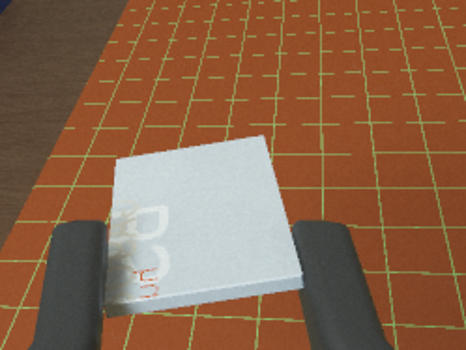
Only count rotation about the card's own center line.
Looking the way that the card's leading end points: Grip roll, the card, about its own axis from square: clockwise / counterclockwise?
Counterclockwise
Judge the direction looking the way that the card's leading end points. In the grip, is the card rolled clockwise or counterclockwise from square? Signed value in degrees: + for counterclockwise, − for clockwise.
10
